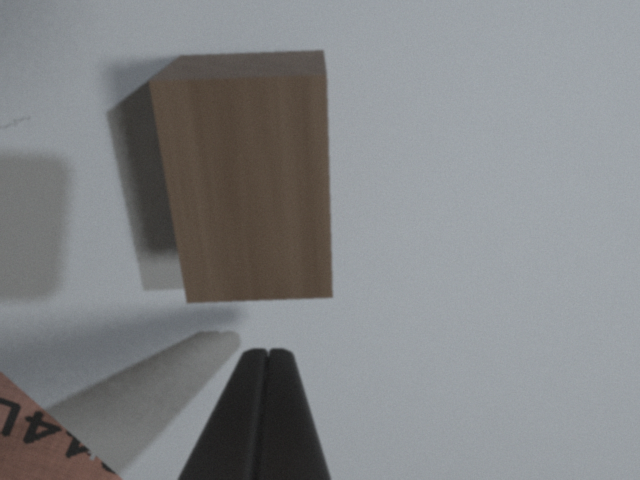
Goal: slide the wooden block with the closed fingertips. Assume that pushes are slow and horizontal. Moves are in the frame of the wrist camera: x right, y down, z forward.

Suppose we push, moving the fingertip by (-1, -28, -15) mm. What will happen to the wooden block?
It slides along with almost no turn.
